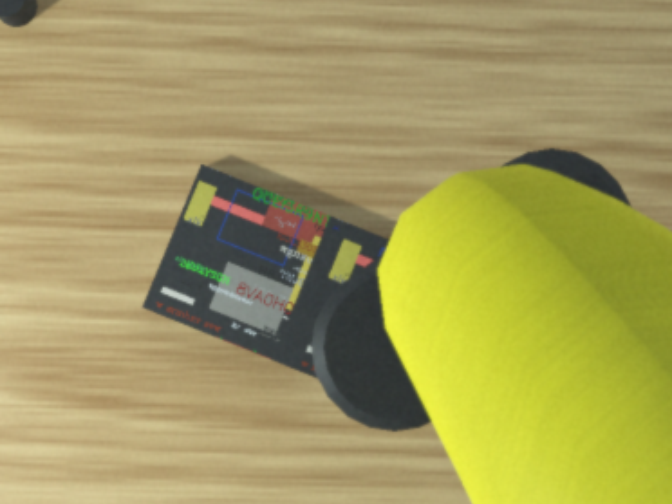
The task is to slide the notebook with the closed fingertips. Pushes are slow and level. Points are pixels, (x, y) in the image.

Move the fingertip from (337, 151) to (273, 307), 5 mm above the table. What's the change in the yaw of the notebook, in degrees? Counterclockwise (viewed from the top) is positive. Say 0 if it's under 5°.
0
